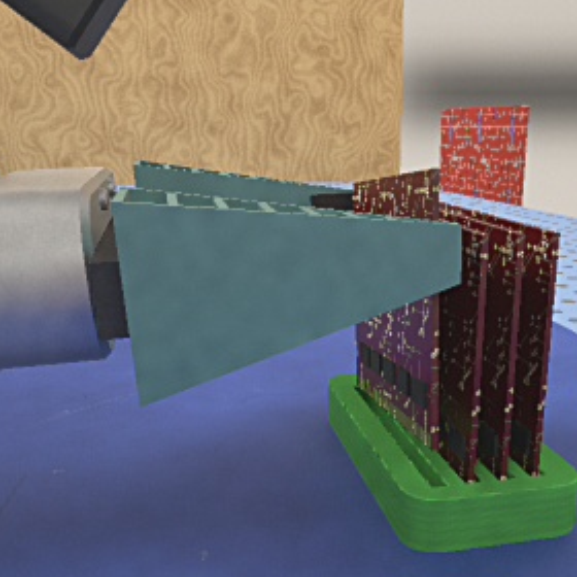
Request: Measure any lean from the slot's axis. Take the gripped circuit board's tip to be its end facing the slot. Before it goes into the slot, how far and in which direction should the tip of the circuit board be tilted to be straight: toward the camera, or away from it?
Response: 6° away from the camera
